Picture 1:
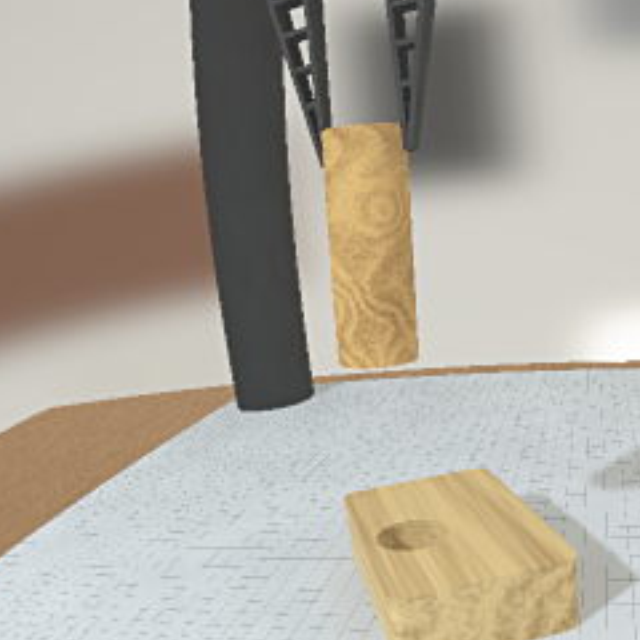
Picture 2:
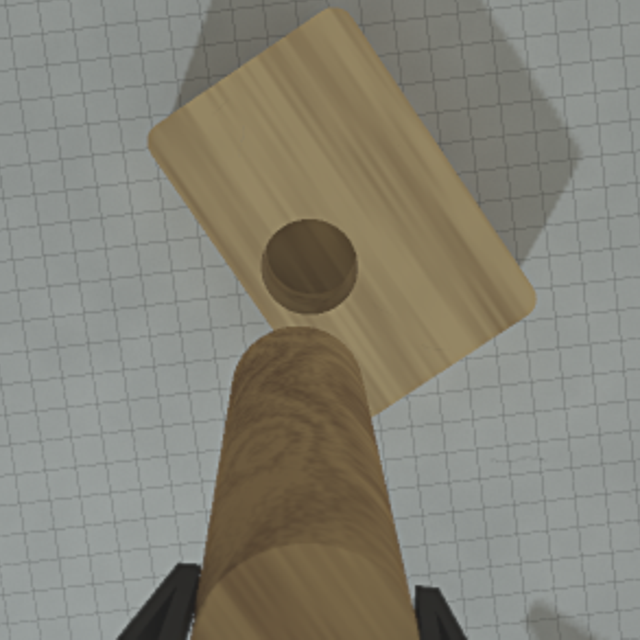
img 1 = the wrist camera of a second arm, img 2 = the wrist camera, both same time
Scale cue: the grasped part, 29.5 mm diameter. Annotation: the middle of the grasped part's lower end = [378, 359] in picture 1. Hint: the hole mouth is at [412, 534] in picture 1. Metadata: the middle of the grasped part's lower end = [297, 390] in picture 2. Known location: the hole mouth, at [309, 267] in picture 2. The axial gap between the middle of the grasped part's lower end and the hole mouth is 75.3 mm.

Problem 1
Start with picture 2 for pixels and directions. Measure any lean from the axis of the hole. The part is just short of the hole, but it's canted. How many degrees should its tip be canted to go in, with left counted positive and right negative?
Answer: -3°
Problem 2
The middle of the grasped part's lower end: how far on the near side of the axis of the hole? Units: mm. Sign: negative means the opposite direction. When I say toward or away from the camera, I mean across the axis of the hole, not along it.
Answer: -8.5
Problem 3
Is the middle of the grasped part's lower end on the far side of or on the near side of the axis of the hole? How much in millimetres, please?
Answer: 8.5 mm to the far side
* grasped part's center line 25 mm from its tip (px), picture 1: [374, 292]
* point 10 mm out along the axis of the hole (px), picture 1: [409, 512]
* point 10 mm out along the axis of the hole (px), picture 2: [308, 275]
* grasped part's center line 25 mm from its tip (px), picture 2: [298, 441]
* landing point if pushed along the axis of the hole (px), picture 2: [307, 294]
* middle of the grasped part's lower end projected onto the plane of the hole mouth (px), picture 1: [403, 543]
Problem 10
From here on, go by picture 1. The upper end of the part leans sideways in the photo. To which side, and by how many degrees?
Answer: Right, 3°
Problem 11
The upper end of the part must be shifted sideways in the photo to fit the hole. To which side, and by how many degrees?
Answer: Left, 3°
